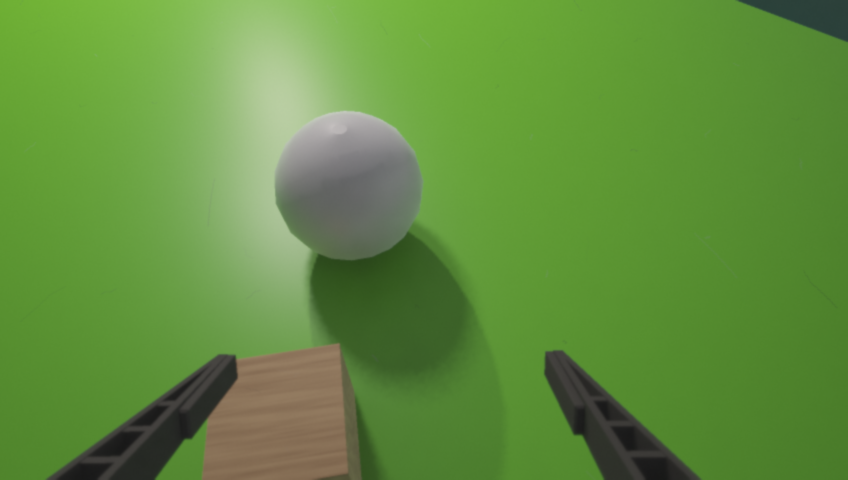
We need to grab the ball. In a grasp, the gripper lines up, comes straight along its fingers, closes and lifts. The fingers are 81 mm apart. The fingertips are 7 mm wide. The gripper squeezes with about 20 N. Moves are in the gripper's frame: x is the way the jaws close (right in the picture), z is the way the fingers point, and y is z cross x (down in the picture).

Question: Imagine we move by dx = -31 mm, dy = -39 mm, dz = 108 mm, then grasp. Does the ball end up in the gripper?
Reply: Yes
